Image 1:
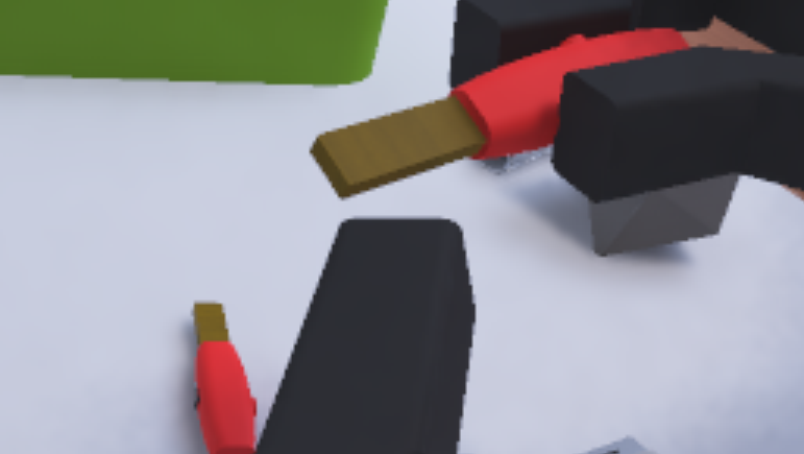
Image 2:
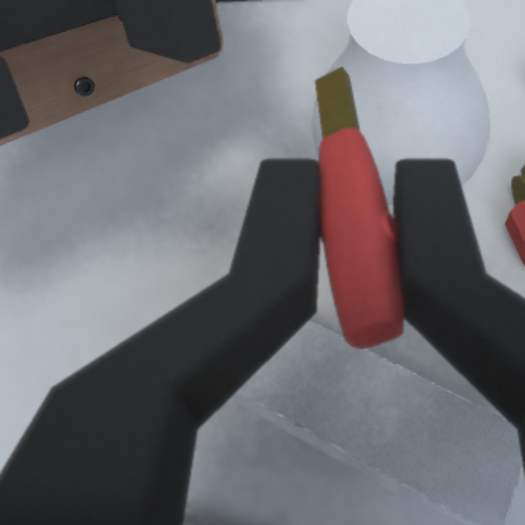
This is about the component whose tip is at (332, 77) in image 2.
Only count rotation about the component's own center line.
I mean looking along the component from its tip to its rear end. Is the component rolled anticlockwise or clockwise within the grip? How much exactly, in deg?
27.7° clockwise
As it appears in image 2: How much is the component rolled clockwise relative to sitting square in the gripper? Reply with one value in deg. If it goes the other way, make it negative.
-27.7
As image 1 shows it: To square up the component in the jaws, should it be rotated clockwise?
no
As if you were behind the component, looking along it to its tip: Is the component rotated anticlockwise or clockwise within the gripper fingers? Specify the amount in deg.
27.7° anticlockwise
